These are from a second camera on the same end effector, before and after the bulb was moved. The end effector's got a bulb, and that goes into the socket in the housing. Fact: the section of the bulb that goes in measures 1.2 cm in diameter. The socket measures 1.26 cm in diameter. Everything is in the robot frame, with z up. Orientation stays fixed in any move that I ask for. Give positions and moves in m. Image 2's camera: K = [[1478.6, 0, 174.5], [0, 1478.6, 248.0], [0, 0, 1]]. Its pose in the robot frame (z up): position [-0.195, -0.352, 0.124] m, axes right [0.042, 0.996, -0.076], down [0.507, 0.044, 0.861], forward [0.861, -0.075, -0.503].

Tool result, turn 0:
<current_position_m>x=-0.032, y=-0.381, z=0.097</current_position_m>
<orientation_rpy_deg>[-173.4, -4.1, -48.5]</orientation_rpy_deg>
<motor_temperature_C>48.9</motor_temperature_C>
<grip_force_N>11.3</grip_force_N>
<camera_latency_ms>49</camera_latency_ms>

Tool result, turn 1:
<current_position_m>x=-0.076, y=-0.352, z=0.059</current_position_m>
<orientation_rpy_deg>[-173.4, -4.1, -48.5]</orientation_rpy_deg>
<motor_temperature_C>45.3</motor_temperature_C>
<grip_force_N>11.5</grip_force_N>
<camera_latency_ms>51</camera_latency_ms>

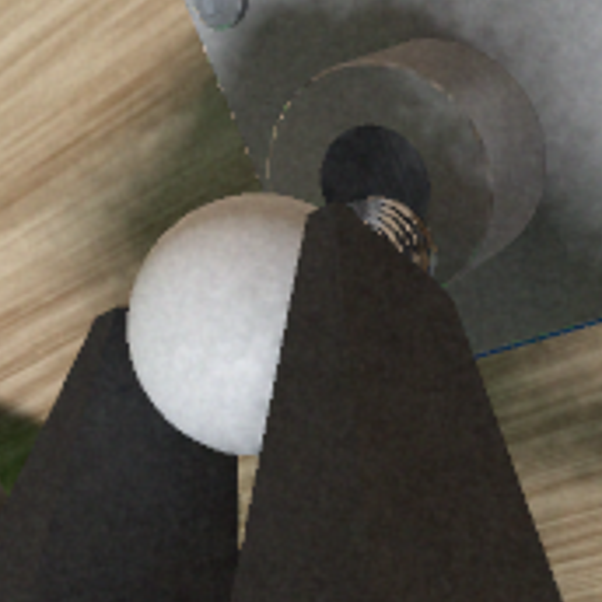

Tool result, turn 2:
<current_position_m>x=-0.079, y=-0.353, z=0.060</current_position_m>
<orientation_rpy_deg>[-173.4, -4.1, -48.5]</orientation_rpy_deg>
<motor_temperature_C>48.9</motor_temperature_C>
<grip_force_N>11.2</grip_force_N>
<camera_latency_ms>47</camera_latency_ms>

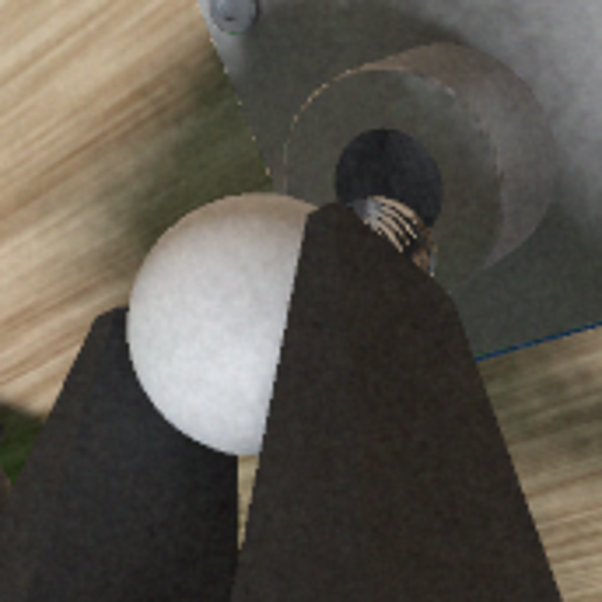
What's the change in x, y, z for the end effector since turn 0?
x=-0.047, y=0.028, z=-0.037
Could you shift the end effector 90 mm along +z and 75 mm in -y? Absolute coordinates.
x=-0.079, y=-0.428, z=0.150
